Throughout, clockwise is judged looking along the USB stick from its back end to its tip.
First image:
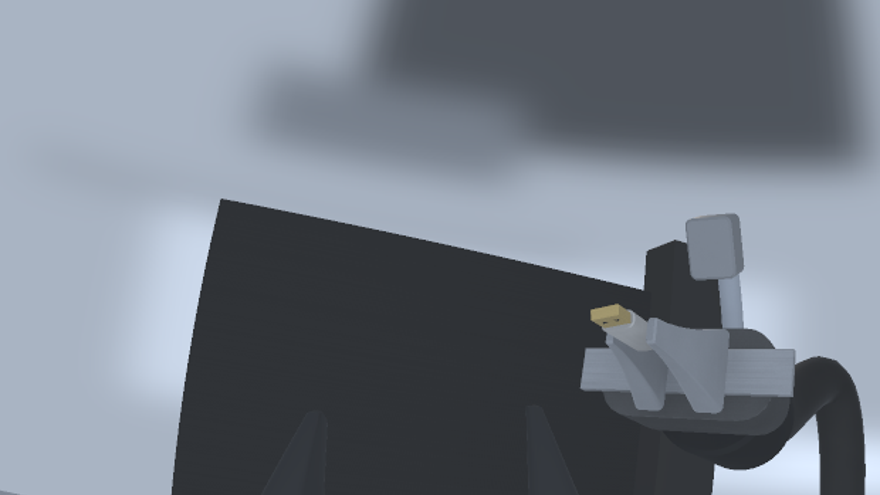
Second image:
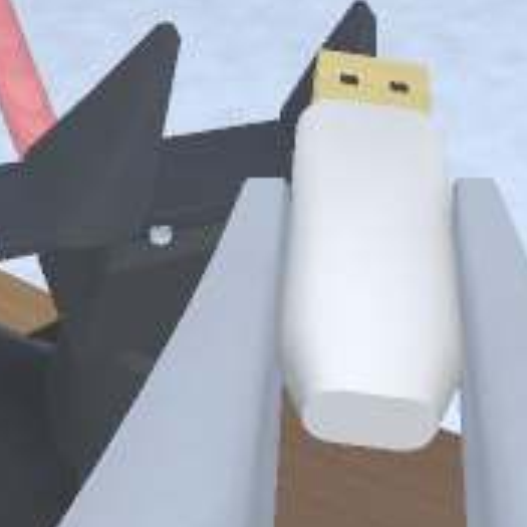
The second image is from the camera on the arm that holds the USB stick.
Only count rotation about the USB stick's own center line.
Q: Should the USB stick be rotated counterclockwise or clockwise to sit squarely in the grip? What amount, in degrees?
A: 10 degrees counterclockwise

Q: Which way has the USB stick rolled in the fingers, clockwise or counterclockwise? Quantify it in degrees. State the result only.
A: 10 degrees clockwise
